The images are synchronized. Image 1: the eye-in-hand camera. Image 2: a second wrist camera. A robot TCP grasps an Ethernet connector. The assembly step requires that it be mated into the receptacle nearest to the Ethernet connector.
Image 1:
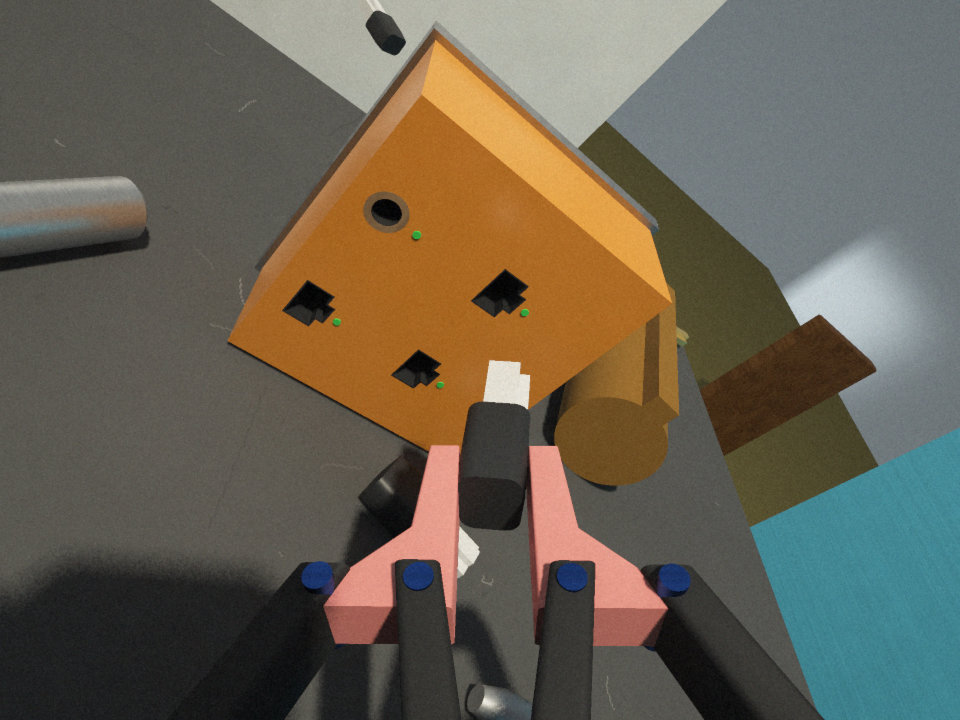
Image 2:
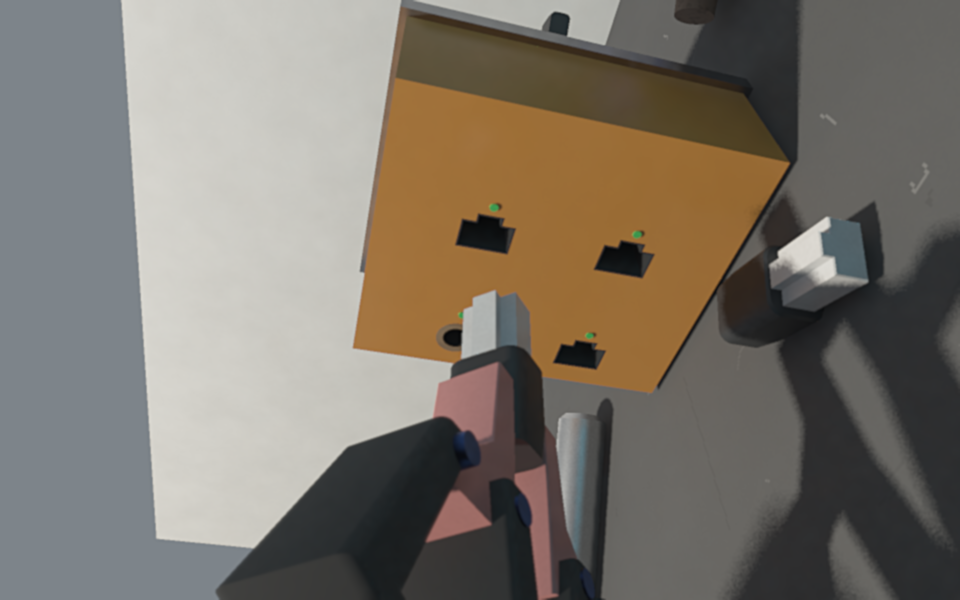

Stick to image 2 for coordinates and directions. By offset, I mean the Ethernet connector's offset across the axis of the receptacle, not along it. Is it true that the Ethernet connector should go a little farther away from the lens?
Yes
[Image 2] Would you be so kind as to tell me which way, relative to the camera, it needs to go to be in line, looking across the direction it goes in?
Away from the camera
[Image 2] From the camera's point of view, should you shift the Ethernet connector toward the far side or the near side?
The far side
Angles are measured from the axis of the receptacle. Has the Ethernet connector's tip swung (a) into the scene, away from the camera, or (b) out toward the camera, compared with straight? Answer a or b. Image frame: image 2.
b
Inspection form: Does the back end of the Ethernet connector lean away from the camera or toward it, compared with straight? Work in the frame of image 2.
The back end leans 6° away from the camera.
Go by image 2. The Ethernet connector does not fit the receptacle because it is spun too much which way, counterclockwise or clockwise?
counterclockwise
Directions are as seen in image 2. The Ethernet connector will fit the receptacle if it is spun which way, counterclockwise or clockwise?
clockwise
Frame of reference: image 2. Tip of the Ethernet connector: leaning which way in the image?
Right
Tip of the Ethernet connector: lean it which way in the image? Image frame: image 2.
Left
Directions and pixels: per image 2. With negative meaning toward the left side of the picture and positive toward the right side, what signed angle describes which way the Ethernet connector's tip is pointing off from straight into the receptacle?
+2°
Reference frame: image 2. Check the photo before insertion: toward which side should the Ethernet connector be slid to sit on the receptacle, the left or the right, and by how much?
The left, 1.9 mm
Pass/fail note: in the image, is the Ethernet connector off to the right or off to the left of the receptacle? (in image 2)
Off to the right
